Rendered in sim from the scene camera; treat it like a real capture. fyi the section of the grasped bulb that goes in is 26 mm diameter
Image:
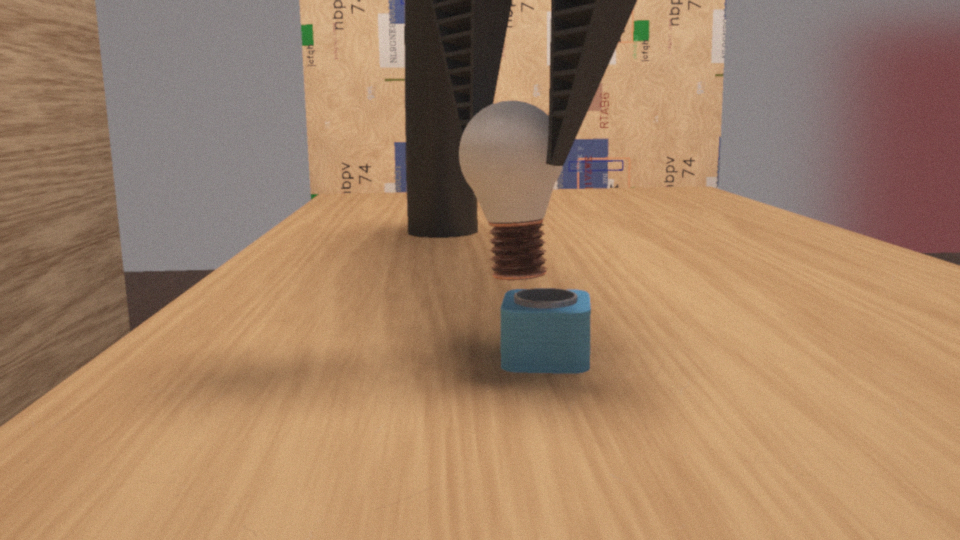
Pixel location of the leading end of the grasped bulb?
[519, 275]
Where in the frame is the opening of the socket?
[545, 294]
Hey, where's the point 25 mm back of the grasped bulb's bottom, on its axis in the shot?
[515, 221]
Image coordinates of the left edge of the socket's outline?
[516, 294]
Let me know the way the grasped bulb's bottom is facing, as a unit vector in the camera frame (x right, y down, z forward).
[0.07, 0.98, 0.16]
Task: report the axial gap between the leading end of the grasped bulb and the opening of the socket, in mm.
12.3 mm
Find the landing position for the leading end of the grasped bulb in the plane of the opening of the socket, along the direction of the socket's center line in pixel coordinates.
[519, 301]
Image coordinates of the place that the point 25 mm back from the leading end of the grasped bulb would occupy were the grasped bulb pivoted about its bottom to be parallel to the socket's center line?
[519, 221]
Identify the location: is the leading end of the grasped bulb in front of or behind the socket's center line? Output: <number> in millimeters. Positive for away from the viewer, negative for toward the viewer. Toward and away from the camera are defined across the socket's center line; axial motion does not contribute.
-13.3
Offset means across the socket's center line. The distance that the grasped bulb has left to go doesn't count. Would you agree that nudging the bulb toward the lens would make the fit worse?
Yes
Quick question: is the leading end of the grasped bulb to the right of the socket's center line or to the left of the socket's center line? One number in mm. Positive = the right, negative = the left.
-12.1
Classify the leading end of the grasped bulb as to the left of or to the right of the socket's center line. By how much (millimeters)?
left, 12.1 mm
